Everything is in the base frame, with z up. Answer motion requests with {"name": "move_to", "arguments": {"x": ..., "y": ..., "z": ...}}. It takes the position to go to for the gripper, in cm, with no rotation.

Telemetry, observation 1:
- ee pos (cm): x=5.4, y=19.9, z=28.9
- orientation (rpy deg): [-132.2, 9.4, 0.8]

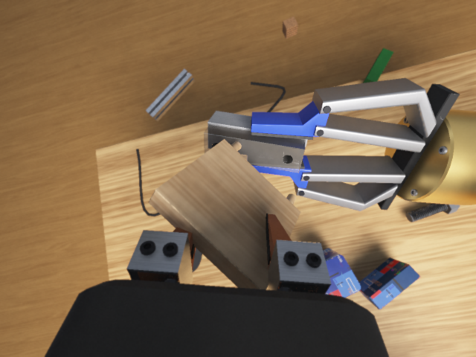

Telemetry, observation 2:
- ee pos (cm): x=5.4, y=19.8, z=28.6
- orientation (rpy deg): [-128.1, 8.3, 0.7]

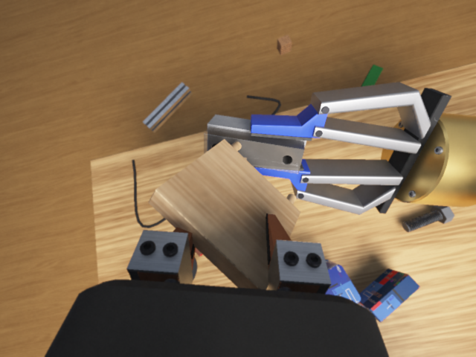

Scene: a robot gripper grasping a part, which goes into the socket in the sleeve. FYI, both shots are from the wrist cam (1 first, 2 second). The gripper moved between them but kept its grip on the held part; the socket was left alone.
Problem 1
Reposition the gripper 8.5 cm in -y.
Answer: {"name": "move_to", "arguments": {"x": 5.4, "y": 11.3, "z": 28.6}}
